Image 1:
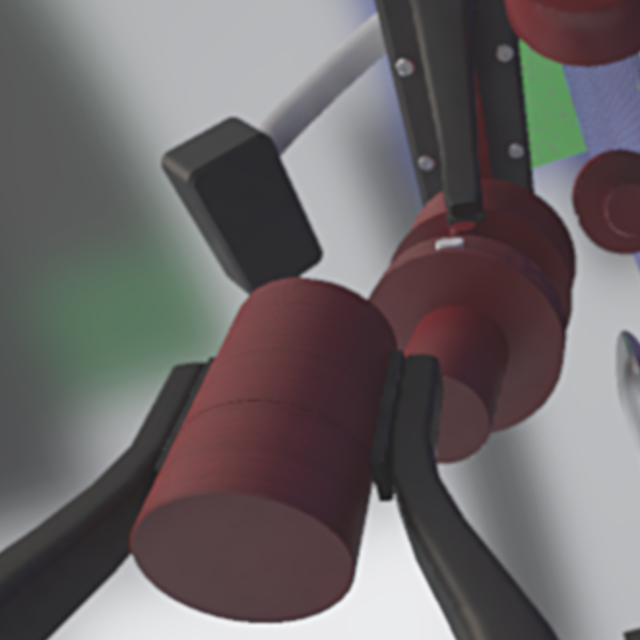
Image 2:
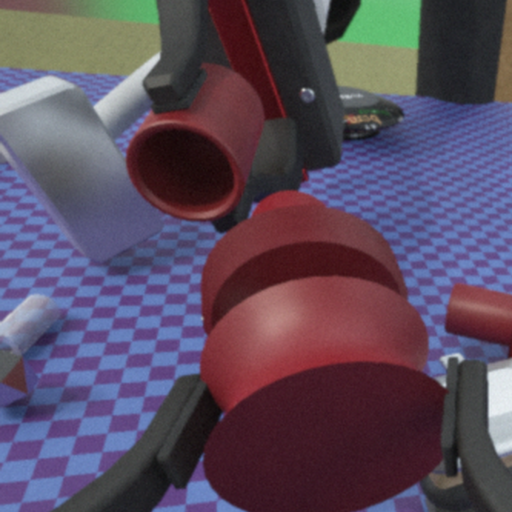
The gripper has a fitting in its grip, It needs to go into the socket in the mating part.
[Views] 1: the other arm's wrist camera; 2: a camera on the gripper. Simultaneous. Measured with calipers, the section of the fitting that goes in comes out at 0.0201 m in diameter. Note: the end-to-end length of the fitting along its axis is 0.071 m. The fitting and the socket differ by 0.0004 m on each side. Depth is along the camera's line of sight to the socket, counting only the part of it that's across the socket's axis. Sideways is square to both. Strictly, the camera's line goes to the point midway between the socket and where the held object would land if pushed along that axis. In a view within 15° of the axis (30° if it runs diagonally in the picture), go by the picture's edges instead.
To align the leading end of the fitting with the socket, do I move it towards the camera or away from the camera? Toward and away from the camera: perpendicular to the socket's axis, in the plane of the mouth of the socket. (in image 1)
towards

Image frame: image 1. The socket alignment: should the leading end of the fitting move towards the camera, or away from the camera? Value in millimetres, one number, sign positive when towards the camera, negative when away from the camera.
+14

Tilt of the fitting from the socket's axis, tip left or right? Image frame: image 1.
left

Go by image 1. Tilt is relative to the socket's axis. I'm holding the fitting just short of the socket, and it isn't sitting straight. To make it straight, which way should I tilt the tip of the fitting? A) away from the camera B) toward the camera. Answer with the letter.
A

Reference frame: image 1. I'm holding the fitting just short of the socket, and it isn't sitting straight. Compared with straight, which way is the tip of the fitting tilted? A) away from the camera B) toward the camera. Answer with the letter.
B
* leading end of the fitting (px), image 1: [435, 420]
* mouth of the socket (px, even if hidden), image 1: [316, 343]
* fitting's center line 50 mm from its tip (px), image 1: [478, 299]
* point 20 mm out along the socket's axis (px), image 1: [339, 274]
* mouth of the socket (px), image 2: [186, 175]
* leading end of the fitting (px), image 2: [292, 224]
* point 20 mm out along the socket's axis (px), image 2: [165, 217]
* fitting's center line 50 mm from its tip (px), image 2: [322, 364]
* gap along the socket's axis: 2 mm
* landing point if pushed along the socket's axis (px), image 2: [292, 220]
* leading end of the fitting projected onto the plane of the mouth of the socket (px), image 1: [434, 429]
